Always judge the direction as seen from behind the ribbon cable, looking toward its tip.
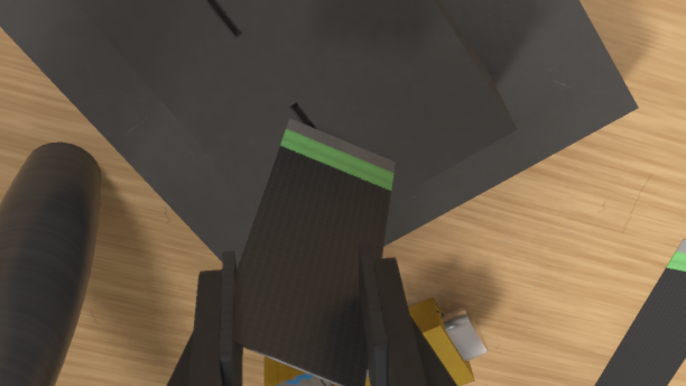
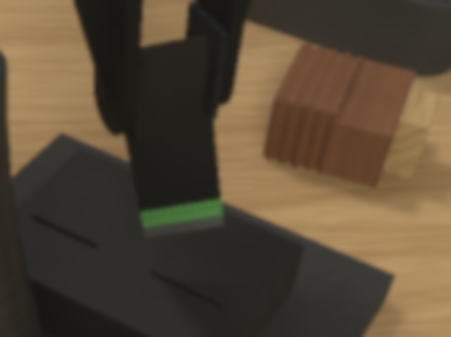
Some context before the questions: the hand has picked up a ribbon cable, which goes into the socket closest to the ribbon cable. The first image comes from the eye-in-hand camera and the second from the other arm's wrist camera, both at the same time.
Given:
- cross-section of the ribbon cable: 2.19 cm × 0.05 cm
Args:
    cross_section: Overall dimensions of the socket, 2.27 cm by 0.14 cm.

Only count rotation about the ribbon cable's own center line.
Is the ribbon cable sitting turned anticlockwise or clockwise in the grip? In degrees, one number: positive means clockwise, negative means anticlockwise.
24

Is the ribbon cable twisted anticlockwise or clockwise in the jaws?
clockwise
